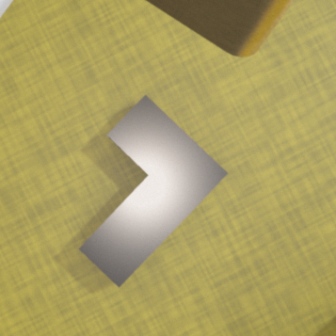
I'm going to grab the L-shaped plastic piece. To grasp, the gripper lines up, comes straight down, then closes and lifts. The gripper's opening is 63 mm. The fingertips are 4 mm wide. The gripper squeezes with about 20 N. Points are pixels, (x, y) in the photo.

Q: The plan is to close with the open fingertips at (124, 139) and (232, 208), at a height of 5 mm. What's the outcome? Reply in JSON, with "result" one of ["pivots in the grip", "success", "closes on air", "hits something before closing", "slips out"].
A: {"result": "hits something before closing"}
